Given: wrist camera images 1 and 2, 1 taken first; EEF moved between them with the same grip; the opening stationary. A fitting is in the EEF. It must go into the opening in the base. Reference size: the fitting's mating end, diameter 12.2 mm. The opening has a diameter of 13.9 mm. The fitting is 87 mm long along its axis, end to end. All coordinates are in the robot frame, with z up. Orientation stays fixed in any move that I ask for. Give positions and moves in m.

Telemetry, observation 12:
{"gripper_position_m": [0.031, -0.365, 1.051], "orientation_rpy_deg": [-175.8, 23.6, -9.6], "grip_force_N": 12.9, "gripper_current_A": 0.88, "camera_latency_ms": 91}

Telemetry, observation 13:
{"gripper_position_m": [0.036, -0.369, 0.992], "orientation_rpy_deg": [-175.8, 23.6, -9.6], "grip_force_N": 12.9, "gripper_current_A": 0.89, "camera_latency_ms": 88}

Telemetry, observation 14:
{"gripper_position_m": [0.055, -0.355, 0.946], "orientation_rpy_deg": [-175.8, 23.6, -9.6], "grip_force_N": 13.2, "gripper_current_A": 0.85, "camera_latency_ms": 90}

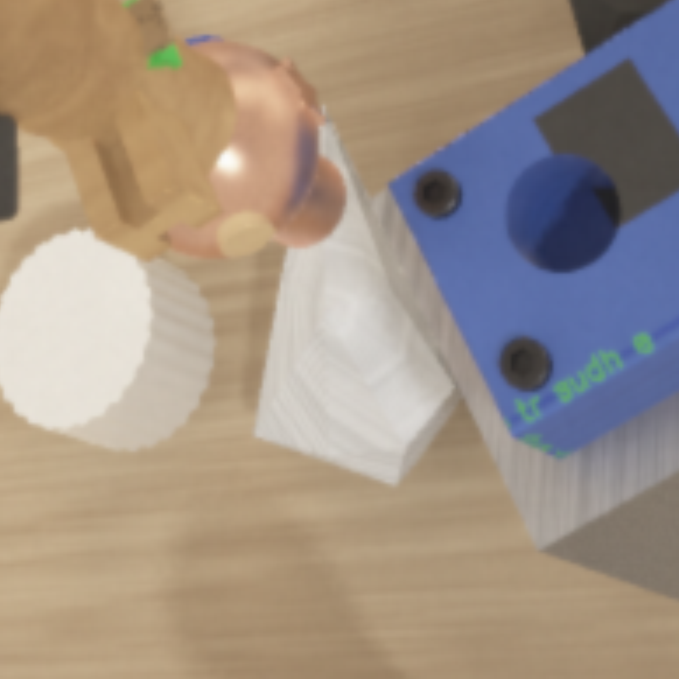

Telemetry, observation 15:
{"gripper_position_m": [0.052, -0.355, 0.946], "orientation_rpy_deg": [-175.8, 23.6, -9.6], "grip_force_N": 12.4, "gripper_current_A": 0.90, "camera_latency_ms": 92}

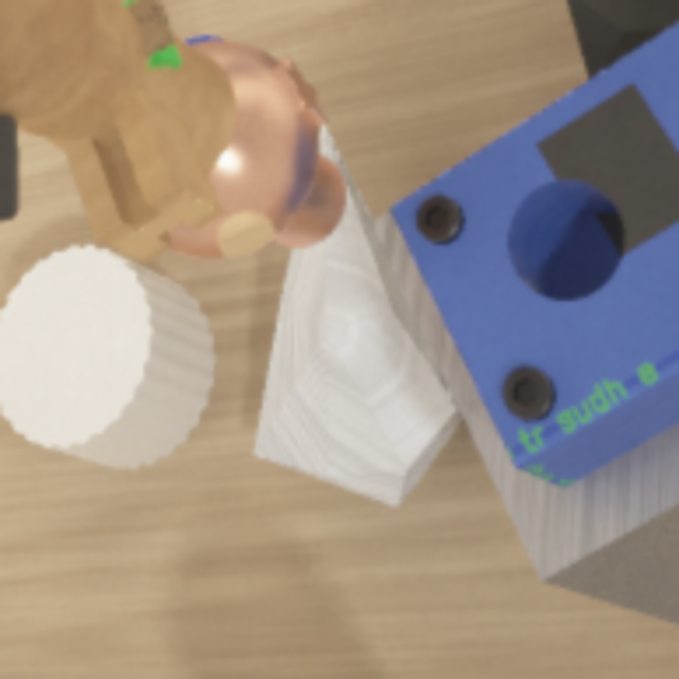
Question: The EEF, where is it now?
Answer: [0.052, -0.355, 0.946]
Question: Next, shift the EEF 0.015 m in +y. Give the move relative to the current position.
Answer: [0.000, 0.015, 0.000]
